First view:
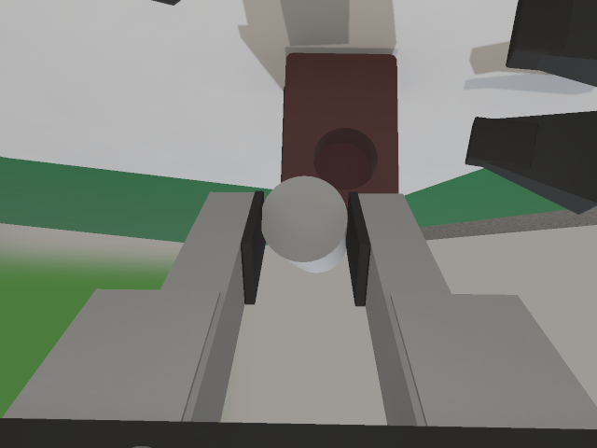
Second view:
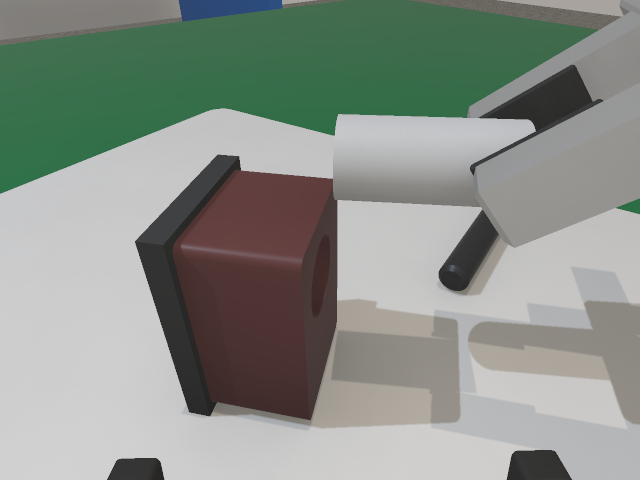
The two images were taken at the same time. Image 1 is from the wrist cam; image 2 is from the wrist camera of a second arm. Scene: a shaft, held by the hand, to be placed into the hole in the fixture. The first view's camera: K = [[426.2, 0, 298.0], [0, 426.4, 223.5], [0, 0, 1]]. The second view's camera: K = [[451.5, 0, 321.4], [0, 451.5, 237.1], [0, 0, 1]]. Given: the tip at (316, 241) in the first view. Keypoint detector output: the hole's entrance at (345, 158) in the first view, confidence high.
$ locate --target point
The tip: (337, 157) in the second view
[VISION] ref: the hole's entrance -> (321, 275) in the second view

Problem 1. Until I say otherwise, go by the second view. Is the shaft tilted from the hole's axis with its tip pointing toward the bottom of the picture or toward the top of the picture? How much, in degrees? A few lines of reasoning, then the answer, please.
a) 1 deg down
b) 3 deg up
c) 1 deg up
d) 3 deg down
Tip at (337, 157)
30 mm back along its center line: (450, 162)
If it were straight, that would be at (451, 166)
The difference has a component of 5.9 px toward the top of the picture
At about 3.85 px/mm, that's 5.9 / 3.85 = 1.5 mm
Its back end leans asin(1.5 / 30) = 3° that way, so its tip points toward the bottom of the picture
Answer: d
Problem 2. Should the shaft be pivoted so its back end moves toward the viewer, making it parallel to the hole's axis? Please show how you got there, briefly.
If it were straight, the shaft would be seen about 80° from end-on
It's seen about 85° from end-on
Its back end leans 85 - 80 = 5° away from the viewer, so its tip points toward the viewer
Answer: yes
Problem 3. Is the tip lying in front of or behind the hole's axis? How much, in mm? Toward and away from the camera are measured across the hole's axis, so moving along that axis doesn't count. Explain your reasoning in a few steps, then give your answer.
The second view: tip at (337, 157), hole at (321, 275)
The first view: tip at (316, 241), hole at (345, 158)
Let g be the gap along the axis, d the offset away from the second view's camera, and s the offset downward in the second view
s ≈ -33.7 mm
In the second view it looks 0.1 mm out along the axis: 0.98 g + 0.18 d + 0.02 s = 0.1
In the first view it looks -1.6 mm across the axis (right is positive): -0.95 d + 0.31 s = -1.6
Solving: g = 2.5 mm, d = -9.3 mm
Answer: 9.3 mm in front
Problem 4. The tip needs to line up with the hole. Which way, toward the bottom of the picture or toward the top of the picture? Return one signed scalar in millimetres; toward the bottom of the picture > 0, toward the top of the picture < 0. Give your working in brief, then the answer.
Tip at (337, 157), hole at (321, 275)
Gap along the axis ≈ 2.6 mm
Pushed straight in, it lands at (327, 157)
Its miss has a component of 118.7 px toward the top of the picture
Scale that way ≈ 3.52 px/mm
Offset = 118.7 / 3.52 = 33.7 mm
Answer: 33.7
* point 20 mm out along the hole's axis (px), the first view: (350, 139)
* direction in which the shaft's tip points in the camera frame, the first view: [0.11, 0.17, 0.98]
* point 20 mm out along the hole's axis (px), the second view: (389, 284)
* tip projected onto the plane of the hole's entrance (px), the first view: (316, 242)
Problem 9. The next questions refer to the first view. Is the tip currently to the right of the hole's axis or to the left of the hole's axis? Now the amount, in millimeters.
11.7 mm left
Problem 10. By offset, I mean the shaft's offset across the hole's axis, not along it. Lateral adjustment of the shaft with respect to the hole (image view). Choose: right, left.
Right
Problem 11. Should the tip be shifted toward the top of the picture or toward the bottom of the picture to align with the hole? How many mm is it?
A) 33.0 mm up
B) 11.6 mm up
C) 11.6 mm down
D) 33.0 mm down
A
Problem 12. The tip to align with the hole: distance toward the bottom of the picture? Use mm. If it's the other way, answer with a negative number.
-33.0
